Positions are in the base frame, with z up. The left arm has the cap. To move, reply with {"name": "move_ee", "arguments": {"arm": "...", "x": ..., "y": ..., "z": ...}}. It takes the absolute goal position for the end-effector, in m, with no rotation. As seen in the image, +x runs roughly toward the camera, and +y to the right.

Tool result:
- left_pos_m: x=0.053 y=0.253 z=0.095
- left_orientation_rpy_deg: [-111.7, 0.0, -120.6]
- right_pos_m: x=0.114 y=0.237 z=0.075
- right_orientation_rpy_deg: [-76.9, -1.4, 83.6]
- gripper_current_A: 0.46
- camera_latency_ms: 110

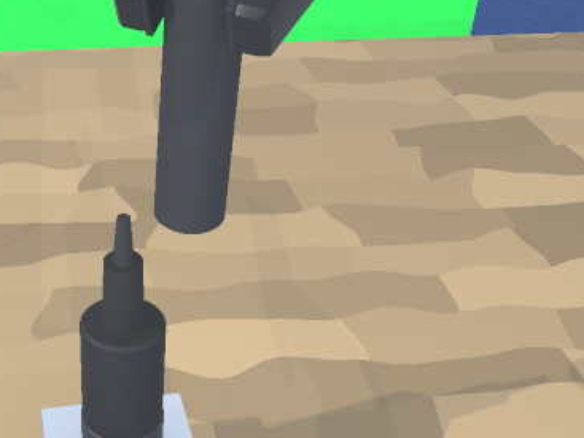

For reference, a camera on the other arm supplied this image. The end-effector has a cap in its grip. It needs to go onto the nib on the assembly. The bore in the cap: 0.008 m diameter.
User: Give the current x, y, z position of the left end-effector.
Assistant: x=0.053 y=0.253 z=0.095

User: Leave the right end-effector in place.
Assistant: {"name": "move_ee", "arguments": {"arm": "right", "x": 0.114, "y": 0.237, "z": 0.075}}

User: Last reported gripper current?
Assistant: 0.46 A
